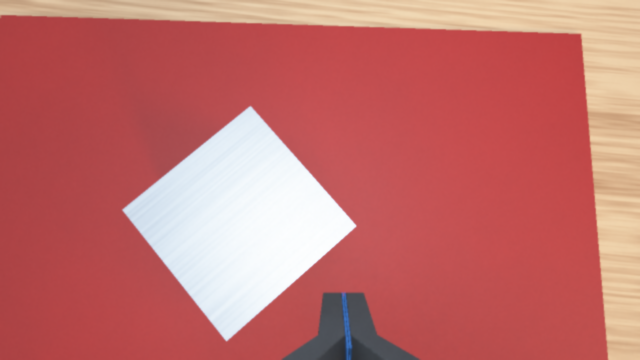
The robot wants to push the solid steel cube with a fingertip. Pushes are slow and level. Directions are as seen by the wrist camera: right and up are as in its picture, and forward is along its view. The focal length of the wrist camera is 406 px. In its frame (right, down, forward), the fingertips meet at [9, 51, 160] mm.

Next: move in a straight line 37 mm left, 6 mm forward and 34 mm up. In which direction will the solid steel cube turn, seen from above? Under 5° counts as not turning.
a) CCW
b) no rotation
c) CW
b

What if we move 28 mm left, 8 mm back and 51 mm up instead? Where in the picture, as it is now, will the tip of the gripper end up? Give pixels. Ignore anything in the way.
[269, 181]

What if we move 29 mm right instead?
[416, 310]

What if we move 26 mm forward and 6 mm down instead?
[339, 303]
